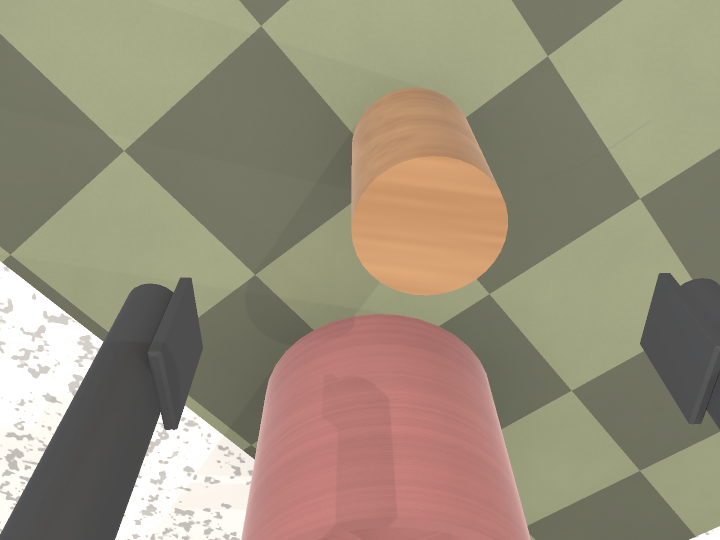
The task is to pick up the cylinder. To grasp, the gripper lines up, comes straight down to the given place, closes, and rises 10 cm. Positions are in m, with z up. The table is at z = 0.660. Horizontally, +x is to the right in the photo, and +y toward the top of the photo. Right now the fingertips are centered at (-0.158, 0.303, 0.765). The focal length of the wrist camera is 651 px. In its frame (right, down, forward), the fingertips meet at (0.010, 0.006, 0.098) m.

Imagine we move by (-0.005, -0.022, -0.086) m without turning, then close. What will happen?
It's held firmly, and lifts cleanly.

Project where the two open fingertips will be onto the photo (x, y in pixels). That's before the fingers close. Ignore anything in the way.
(250, 201) and (492, 199)

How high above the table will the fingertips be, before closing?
0.020 m

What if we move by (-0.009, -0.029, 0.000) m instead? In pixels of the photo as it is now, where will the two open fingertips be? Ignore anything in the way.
(167, 449) and (558, 445)

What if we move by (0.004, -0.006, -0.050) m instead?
(267, 206) and (574, 203)

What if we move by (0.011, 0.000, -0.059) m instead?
(301, 164) and (597, 161)

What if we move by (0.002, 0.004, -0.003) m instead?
(211, 277) and (661, 273)
